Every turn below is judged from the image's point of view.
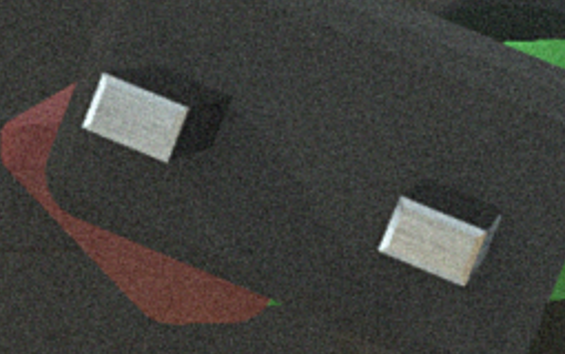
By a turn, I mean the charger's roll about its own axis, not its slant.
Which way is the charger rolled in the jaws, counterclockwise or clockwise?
Clockwise

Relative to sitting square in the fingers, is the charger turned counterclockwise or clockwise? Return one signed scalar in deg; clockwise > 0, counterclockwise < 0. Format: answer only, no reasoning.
24.1
